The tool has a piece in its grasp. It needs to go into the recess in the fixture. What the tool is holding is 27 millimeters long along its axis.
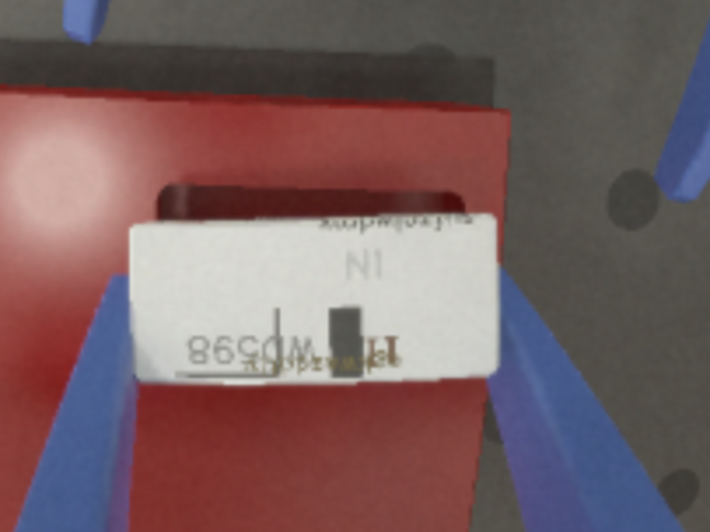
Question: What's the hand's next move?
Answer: Tilt the piece's rear end 7 deg right and 9 deg down in the image, pivoting on its leading end. Twist it 4 deg clockwise, as seen from its rear end. Shift the piece 2.6 mm up in the image. Then push it straight in.
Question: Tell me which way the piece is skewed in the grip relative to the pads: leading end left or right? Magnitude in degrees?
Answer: right, 7 deg
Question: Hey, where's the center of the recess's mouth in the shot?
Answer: [311, 261]
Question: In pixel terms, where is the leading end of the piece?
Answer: [314, 285]
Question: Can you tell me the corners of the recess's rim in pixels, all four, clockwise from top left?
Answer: [157, 182], [466, 191], [455, 332], [152, 327]
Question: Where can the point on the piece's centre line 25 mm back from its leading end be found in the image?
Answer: [314, 302]
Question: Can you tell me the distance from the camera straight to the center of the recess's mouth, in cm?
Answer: 14.6 cm
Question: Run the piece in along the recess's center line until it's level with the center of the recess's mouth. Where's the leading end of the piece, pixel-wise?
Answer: [310, 276]
